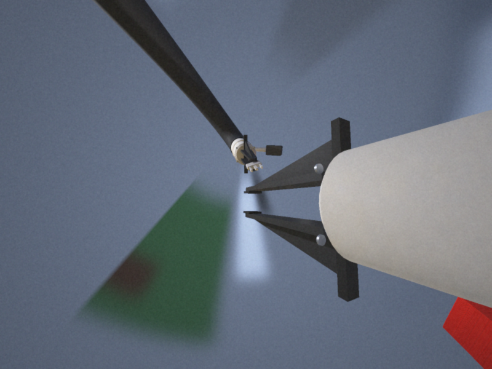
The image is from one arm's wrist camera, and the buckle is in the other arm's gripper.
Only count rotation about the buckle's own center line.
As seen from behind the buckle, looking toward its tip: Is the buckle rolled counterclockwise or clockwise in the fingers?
Clockwise
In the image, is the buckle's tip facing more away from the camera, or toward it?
Toward
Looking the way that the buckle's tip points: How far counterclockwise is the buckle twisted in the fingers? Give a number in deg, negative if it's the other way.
-17
